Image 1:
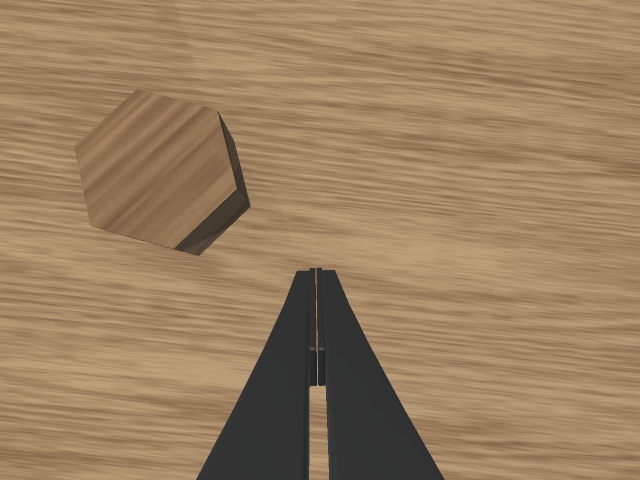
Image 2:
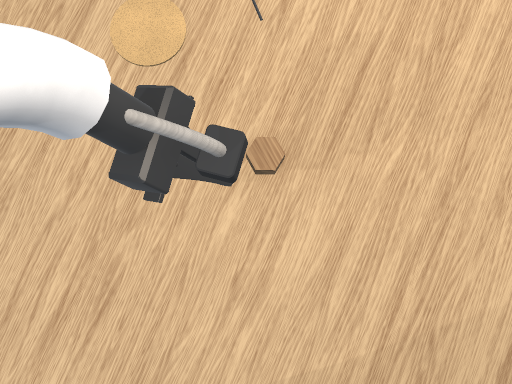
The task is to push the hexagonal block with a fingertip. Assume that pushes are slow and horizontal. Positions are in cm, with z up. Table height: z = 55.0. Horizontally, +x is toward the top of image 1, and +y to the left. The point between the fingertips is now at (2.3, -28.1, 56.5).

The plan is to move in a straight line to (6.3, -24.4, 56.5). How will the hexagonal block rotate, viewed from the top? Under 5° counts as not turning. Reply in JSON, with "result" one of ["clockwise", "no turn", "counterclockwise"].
{"result": "counterclockwise"}

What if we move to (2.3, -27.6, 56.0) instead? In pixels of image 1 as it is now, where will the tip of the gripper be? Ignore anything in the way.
(299, 283)

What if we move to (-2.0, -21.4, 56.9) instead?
(45, 457)

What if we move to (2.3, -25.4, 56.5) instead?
(218, 283)
